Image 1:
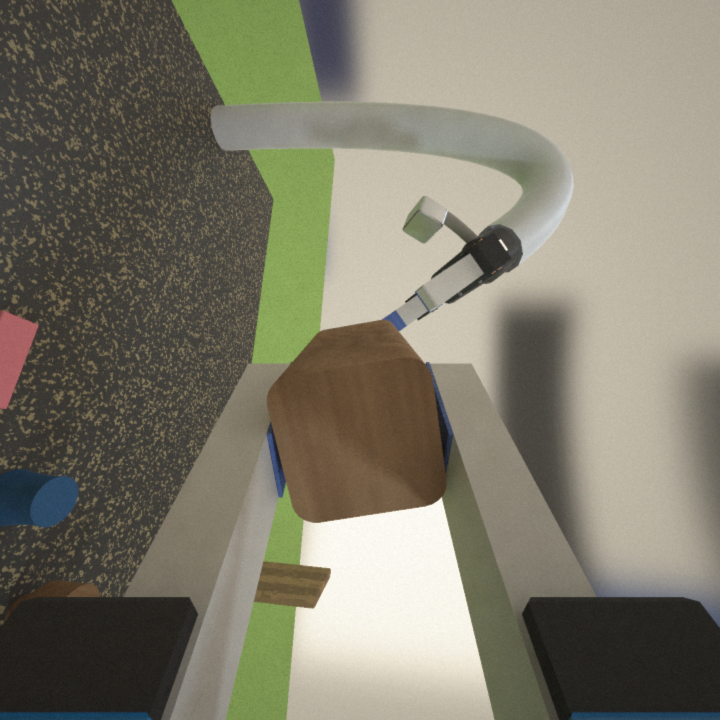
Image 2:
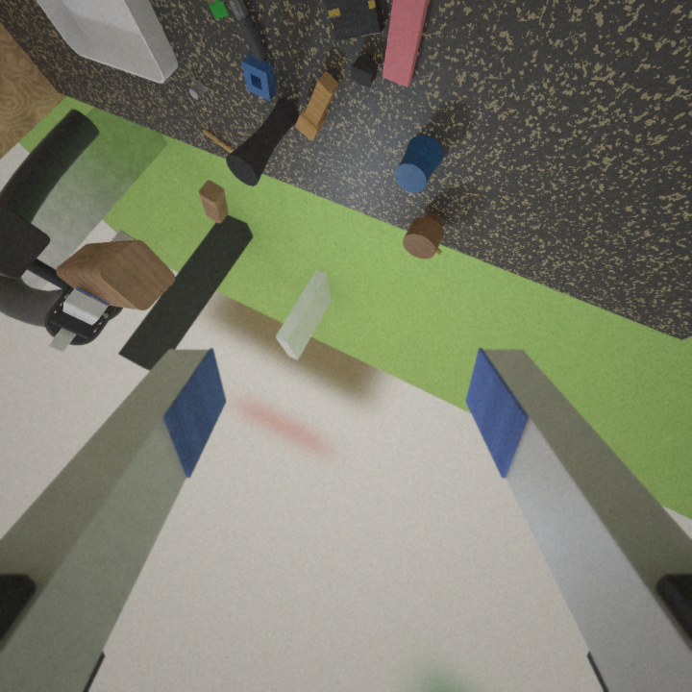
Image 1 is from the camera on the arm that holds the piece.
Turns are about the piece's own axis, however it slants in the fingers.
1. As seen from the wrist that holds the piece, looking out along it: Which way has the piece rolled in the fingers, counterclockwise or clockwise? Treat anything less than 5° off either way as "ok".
counterclockwise
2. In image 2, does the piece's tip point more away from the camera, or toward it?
toward
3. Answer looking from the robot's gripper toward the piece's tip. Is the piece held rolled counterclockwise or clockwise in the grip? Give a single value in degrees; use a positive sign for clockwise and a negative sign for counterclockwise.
-10
